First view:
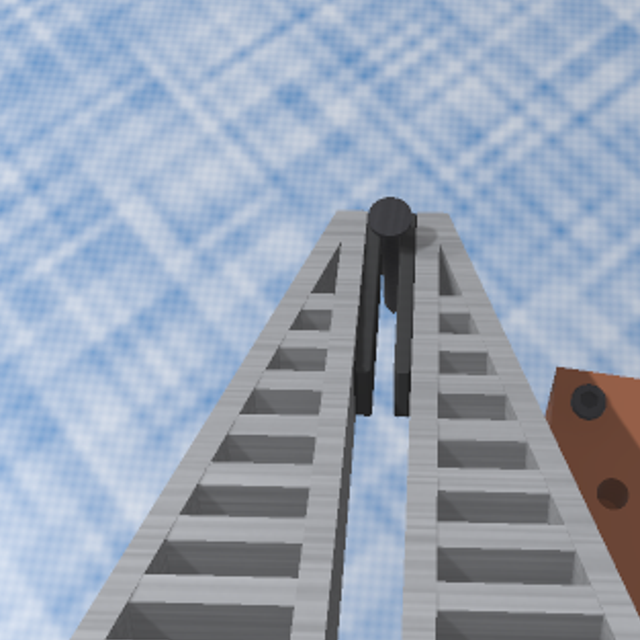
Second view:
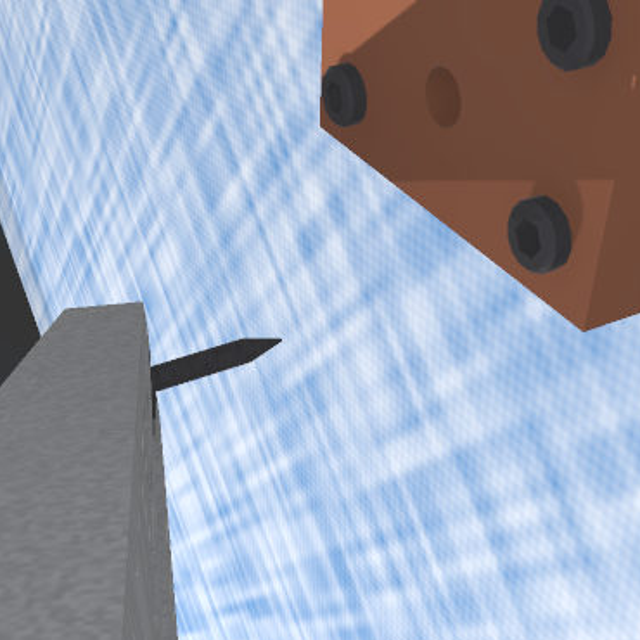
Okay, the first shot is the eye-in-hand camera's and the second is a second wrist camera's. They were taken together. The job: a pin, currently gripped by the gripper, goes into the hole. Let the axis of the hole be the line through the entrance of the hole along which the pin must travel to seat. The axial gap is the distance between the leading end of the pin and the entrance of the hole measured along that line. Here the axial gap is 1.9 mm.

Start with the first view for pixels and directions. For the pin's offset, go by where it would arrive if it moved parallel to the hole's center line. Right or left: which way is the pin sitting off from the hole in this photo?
left
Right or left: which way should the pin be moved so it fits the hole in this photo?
right
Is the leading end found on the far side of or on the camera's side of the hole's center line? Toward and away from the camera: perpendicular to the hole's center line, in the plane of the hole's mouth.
far side
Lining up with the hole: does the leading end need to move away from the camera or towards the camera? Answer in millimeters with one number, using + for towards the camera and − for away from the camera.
22.8
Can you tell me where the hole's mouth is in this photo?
[612, 494]
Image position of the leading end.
[393, 312]
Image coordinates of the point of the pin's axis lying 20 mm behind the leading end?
[391, 254]
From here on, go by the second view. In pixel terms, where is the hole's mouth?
[442, 97]
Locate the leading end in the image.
[281, 339]
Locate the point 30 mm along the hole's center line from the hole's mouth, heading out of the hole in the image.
[89, 187]
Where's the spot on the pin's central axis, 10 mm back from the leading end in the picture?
[201, 364]
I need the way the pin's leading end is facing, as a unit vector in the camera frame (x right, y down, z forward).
[0.91, -0.29, 0.29]
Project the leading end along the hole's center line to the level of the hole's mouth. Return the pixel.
[295, 335]
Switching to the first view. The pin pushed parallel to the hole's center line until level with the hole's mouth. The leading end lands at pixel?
[393, 318]
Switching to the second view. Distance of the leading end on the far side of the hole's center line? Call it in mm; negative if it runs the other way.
41.1
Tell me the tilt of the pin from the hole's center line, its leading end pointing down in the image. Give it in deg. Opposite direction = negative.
0
